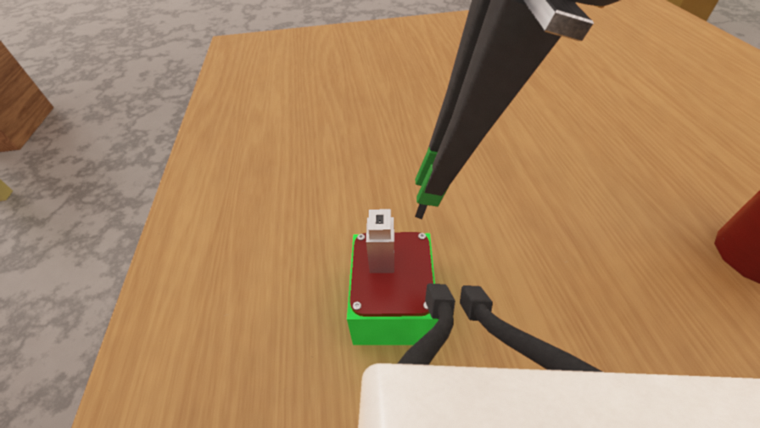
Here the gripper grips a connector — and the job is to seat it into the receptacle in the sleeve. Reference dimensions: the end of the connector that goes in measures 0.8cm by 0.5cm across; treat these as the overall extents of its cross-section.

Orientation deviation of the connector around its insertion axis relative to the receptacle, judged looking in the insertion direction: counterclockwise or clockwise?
clockwise

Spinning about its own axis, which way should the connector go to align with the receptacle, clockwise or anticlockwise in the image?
It should go anticlockwise.

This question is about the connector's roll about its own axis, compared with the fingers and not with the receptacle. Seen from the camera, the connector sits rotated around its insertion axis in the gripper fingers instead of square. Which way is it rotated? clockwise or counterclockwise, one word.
clockwise

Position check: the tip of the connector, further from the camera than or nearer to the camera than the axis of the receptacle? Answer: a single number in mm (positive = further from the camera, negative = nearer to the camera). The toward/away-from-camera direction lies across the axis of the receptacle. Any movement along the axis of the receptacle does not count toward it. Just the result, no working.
-2.9

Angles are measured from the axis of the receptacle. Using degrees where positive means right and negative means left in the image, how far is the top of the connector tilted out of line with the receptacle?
11°
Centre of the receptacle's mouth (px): (379, 219)
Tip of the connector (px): (419, 214)
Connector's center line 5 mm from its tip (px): (421, 209)
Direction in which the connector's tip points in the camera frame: [-0.16, 0.66, 0.74]
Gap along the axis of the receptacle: 8.1 mm
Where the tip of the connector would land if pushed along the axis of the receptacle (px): (419, 222)
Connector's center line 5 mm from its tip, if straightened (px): (420, 209)
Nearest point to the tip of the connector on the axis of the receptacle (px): (379, 211)
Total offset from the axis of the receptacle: 26.3 mm
